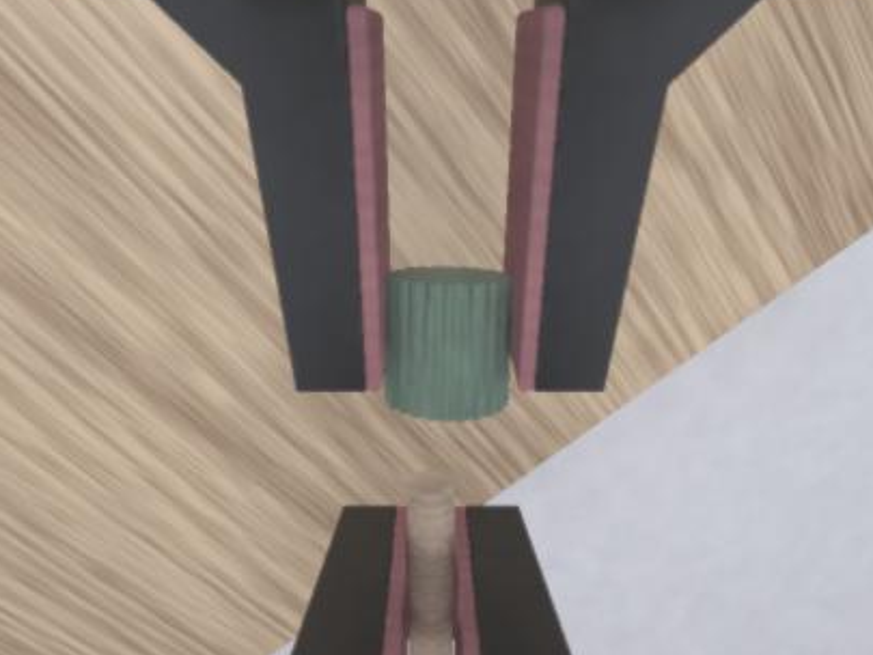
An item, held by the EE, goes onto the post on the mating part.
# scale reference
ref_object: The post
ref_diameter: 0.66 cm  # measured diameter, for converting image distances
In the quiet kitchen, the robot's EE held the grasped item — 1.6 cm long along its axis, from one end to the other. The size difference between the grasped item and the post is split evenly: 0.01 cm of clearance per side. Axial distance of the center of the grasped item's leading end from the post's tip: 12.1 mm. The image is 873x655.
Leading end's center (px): (446, 398)
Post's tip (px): (431, 481)
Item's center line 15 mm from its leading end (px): (449, 283)
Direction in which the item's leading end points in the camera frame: [-0.02, 0.98, 0.22]
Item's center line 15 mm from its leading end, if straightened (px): (447, 287)
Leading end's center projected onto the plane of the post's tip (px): (445, 478)
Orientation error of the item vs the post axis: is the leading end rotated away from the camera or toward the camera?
Toward
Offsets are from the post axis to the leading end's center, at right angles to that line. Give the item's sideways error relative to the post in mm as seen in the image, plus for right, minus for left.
+2 mm
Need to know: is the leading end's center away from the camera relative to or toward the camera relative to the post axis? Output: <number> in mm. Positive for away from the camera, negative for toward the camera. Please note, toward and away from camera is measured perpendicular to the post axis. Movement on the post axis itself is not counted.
1
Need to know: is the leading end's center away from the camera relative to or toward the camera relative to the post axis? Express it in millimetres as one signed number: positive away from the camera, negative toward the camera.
1
